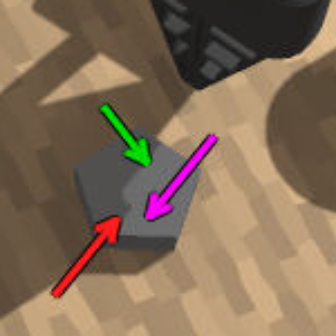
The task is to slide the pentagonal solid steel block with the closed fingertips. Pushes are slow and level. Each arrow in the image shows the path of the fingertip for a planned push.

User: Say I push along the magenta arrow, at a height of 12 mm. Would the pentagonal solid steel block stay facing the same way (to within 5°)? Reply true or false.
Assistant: false
